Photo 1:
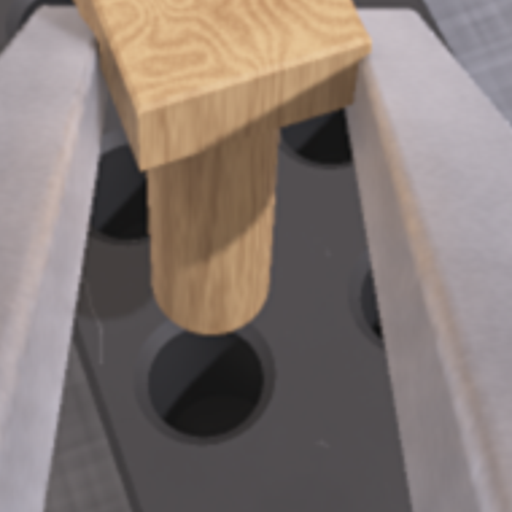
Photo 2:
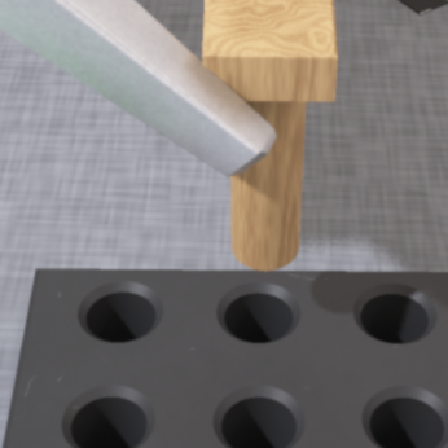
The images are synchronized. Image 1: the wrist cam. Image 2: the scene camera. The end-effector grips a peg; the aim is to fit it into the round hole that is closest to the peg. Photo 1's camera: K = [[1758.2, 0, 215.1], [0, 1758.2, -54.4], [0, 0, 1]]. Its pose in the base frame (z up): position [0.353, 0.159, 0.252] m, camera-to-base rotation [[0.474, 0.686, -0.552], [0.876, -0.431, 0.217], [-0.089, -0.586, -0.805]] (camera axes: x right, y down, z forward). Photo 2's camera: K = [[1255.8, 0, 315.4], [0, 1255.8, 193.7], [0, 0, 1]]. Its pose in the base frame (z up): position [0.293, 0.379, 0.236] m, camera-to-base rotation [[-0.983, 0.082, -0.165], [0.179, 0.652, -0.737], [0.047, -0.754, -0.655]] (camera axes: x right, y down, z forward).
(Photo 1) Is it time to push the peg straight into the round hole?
No. Tilt the peg's top 6° to the left, pivoting on its tip. Shift the peg 3.3 mm to the left and 1.5 mm toward the viewer. Then slide it straight in.
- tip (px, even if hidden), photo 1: [210, 287]
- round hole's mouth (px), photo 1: [204, 375]
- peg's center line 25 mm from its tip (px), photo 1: [211, 186]
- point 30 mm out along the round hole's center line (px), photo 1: [180, 278]
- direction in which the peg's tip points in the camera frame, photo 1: [-0.01, 0.61, 0.79]
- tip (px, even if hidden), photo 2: [265, 251]
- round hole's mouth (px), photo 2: [258, 312]
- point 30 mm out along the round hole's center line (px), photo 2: [261, 214]
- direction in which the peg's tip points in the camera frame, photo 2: [-0.04, 0.69, 0.73]
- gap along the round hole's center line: 22.6 mm
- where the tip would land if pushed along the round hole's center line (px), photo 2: [263, 323]
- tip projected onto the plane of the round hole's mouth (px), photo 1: [226, 359]

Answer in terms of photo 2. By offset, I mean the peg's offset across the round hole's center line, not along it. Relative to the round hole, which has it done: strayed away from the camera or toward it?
toward

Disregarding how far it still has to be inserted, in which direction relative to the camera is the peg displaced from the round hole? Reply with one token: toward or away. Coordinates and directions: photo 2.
toward
